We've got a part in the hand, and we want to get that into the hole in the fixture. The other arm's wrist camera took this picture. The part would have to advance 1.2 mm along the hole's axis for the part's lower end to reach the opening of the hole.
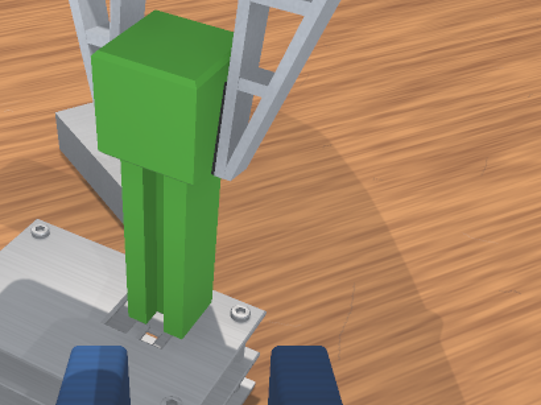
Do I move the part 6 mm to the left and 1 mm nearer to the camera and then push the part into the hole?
Yes. It's already straight, so go ahead.
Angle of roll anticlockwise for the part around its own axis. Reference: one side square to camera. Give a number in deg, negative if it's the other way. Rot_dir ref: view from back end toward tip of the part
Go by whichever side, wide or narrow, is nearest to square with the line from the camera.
-30
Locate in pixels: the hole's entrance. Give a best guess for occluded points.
(149, 313)
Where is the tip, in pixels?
(170, 309)
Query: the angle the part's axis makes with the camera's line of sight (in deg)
45°
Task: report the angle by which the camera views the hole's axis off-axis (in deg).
45°
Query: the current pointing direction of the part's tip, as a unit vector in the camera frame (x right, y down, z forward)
[-0.04, 0.64, 0.77]
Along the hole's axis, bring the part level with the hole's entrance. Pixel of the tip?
(170, 312)
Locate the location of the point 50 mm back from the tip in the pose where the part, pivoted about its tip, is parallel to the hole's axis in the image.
(172, 147)
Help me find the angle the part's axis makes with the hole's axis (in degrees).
0°
